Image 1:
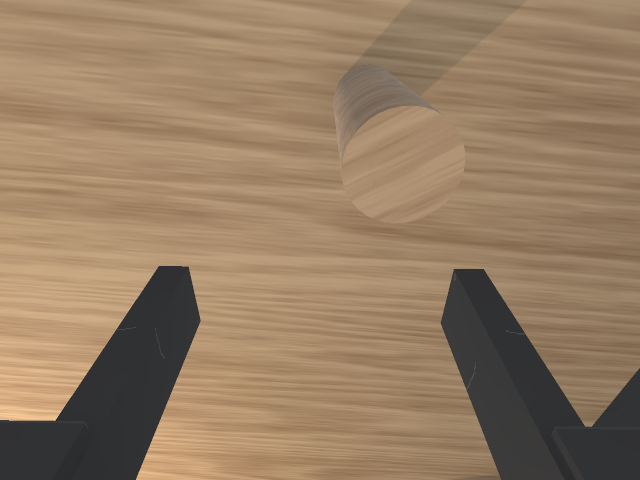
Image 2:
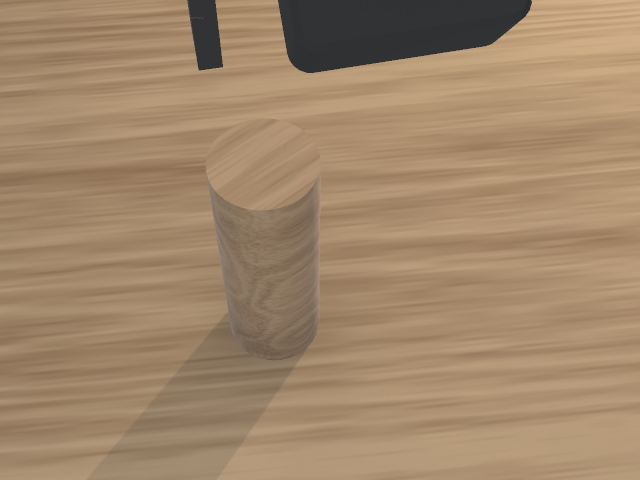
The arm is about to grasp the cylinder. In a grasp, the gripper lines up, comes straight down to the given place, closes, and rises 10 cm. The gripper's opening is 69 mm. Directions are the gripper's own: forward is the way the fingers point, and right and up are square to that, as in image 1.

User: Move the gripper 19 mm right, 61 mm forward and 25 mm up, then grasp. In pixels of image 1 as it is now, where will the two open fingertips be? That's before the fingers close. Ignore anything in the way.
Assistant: [282, 139] and [460, 140]

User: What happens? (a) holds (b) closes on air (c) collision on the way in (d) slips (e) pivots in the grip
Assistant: a
